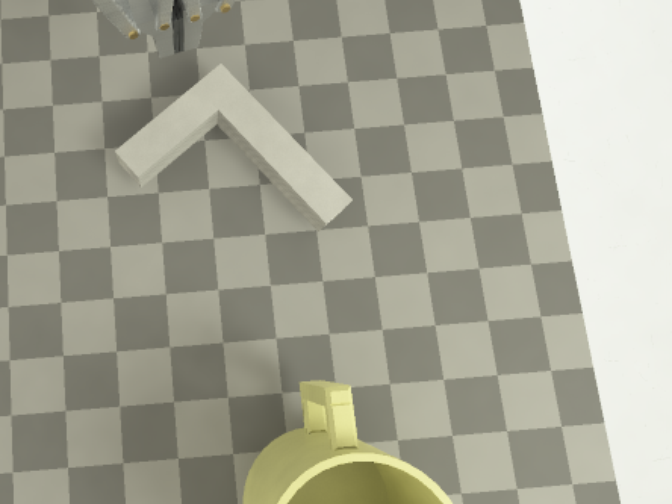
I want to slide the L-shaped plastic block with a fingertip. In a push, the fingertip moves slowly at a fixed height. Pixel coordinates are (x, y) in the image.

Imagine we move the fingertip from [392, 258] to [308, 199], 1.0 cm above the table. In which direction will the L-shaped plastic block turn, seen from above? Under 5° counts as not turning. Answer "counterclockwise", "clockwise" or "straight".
straight
